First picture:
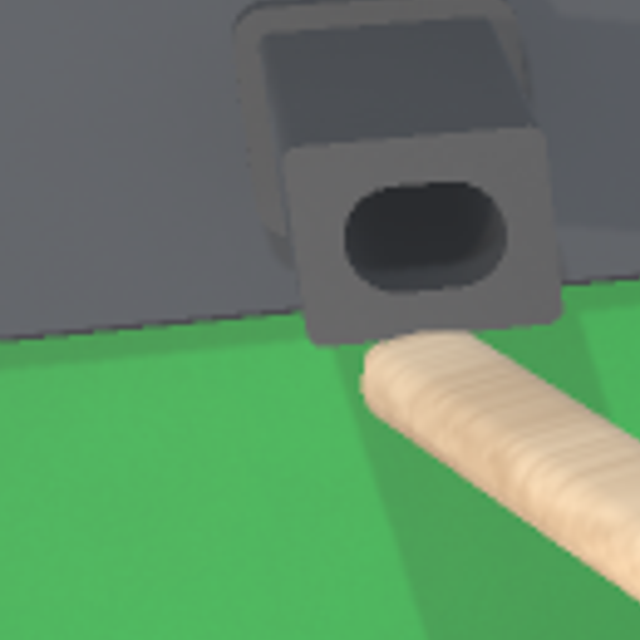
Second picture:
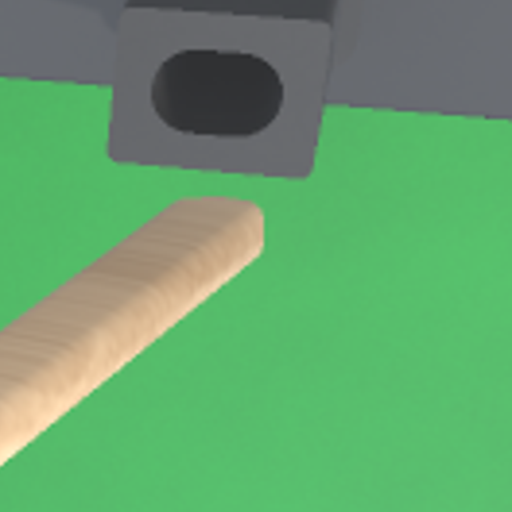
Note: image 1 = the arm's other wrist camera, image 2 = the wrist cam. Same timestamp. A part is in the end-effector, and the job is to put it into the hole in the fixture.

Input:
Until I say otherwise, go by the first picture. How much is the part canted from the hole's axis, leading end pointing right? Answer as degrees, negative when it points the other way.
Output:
-18
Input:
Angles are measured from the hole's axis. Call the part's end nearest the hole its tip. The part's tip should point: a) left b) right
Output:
b
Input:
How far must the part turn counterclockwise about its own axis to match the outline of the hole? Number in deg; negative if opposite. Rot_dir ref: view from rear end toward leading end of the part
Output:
-4
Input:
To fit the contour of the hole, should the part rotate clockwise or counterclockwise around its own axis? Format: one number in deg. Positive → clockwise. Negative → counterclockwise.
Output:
+4
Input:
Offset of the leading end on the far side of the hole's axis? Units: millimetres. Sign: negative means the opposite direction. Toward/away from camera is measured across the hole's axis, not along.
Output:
-1
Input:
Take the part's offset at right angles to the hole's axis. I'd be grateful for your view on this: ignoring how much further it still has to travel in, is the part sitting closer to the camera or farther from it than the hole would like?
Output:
closer
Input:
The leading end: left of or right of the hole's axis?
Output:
Left
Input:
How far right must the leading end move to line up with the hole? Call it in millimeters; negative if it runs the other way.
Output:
+4
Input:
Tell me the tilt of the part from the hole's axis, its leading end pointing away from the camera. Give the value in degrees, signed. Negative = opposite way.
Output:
-4
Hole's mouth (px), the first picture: (425, 237)
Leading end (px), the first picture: (401, 359)
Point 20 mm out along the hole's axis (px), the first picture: (451, 318)
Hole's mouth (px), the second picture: (216, 93)
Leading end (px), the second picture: (232, 215)
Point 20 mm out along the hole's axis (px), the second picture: (193, 173)
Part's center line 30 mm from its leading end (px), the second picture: (68, 343)
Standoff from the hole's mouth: 28 mm
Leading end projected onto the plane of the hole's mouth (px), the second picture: (261, 98)
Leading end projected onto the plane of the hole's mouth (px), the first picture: (369, 241)
